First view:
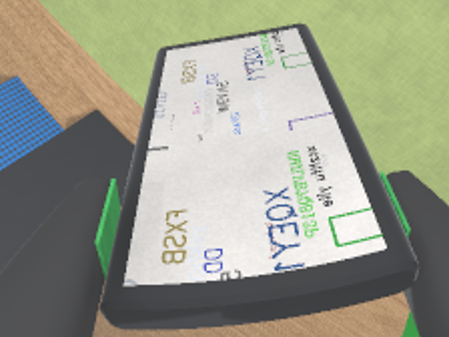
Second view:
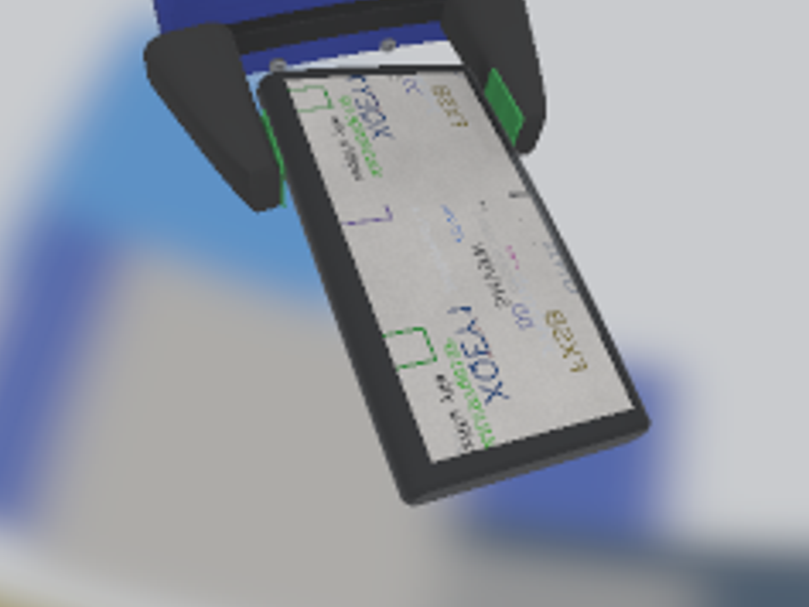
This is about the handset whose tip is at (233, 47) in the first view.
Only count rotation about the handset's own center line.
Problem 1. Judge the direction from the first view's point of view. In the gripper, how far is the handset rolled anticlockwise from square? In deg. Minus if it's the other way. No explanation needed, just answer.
+11

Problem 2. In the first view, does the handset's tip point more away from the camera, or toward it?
away

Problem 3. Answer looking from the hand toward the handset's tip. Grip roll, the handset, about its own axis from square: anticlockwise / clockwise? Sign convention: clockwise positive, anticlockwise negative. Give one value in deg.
-11

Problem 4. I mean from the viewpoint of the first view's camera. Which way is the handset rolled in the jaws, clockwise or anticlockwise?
anticlockwise

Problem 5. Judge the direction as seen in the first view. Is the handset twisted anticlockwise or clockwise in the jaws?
anticlockwise
